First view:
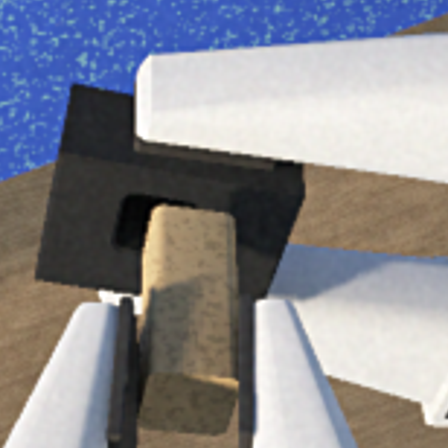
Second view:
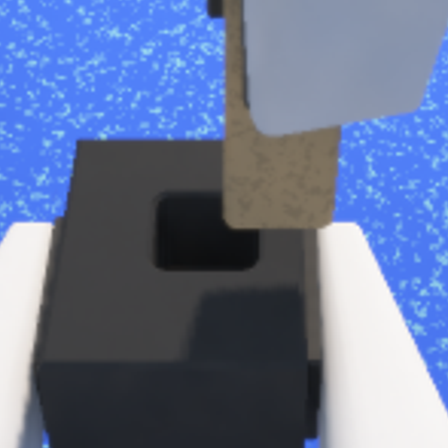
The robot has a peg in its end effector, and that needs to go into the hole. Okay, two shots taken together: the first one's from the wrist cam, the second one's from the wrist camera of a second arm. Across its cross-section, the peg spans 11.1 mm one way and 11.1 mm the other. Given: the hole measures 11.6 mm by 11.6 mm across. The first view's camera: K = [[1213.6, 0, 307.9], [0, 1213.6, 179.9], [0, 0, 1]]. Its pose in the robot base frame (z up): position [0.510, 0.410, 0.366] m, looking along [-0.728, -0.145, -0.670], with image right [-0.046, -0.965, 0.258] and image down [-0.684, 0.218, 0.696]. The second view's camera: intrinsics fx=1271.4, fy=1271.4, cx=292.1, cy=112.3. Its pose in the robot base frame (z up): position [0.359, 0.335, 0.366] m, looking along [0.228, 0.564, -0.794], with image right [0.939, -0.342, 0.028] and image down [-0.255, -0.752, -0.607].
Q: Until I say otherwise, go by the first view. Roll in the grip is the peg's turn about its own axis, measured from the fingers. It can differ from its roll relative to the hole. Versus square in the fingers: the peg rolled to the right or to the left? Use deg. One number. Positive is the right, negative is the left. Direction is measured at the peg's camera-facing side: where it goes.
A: 13

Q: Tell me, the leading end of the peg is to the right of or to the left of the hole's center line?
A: right

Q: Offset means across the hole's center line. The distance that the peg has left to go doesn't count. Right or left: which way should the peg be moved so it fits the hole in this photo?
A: left

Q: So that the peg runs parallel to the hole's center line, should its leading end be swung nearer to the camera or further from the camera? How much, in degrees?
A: nearer, 1°

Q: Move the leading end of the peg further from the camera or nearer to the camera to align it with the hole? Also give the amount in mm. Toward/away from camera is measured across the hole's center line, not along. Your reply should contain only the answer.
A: further, 7.2 mm

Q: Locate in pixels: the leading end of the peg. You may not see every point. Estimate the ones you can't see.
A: (188, 238)

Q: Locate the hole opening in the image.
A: (158, 228)

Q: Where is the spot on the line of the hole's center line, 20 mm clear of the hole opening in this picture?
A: (149, 334)

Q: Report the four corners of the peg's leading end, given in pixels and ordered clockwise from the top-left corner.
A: (154, 204), (236, 214), (220, 271), (141, 262)

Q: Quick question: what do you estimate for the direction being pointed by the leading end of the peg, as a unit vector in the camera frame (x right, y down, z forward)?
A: [-0.07, -0.67, 0.74]

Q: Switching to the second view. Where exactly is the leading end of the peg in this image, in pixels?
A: (277, 189)

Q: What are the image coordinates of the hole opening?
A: (206, 229)

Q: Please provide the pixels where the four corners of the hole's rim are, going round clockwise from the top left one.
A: (156, 193), (259, 193), (258, 267), (149, 267)

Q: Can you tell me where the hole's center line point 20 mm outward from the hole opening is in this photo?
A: (200, 84)

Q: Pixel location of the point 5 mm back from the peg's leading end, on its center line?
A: (279, 154)

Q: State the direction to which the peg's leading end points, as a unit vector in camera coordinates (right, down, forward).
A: [-0.04, 0.75, 0.66]

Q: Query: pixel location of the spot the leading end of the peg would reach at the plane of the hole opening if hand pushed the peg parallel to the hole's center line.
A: (276, 249)

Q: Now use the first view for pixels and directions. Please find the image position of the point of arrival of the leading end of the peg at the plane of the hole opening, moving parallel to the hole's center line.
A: (190, 195)

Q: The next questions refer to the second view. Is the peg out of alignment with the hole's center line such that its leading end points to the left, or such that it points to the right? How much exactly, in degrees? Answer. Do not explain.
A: left, 1°

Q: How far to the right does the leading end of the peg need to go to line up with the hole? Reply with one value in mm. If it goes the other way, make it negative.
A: -7.7

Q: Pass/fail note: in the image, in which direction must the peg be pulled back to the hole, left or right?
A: Left
